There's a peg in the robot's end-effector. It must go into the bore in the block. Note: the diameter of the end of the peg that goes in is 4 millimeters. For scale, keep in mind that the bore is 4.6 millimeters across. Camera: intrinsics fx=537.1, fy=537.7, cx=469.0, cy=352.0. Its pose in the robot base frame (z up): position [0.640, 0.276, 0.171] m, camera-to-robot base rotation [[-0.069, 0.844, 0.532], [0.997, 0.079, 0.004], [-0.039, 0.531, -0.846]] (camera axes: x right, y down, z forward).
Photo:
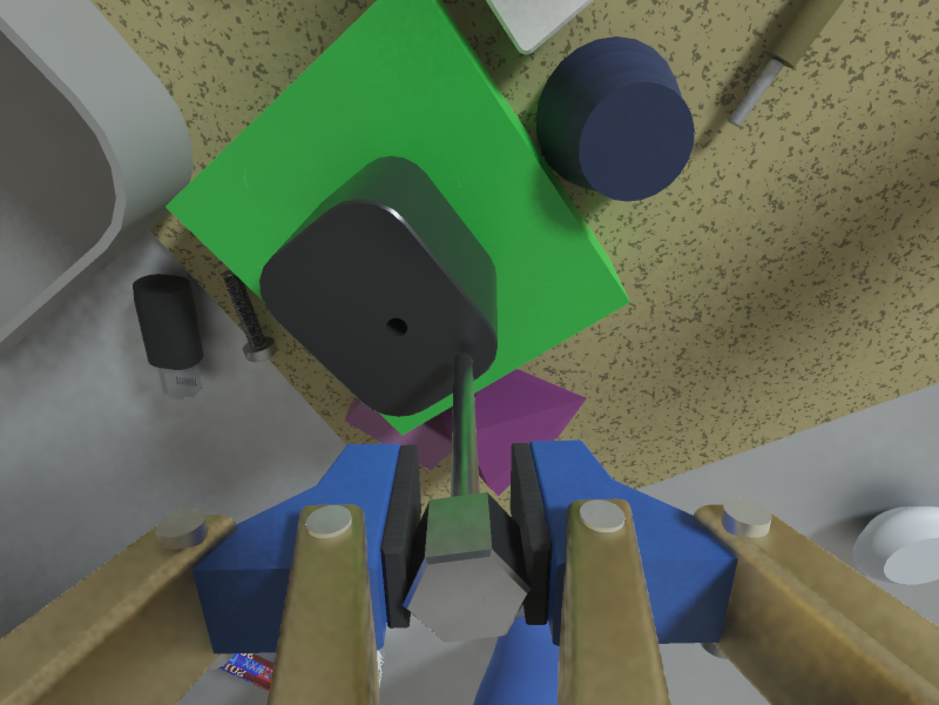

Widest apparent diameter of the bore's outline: 21 px
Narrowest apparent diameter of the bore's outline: 18 px
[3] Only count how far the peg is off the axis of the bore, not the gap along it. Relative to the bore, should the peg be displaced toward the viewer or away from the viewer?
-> Toward the viewer
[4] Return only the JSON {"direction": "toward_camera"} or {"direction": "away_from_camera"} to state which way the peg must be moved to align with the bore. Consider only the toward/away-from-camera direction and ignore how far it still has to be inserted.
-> {"direction": "toward_camera"}
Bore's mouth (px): (396, 327)
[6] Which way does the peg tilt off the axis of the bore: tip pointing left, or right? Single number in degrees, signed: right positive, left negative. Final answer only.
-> -1
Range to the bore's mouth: 11.8 cm
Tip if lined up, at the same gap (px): (394, 333)
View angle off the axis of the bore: 31°
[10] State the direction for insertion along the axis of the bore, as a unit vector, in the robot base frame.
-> [0.00, 0.00, -1.00]
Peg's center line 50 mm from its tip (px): (465, 505)
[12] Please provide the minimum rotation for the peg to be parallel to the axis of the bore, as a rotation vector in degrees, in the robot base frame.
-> [2, 11, 0]
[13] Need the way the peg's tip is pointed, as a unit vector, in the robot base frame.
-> [0.18, -0.04, -0.98]
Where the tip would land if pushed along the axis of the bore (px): (463, 353)
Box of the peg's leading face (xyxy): [455, 353, 470, 367]
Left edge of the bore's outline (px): (386, 325)
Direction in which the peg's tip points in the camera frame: [-0.02, -0.37, 0.93]
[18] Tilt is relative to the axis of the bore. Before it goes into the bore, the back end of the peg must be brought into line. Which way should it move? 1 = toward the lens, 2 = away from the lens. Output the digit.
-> 2
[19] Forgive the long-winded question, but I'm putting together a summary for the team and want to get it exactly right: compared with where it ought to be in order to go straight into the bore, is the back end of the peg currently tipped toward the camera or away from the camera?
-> Toward
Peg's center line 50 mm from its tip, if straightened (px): (445, 554)
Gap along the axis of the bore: 0.28 cm
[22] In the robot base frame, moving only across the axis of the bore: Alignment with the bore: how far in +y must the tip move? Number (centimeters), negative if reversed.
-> -1.50
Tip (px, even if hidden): (463, 360)
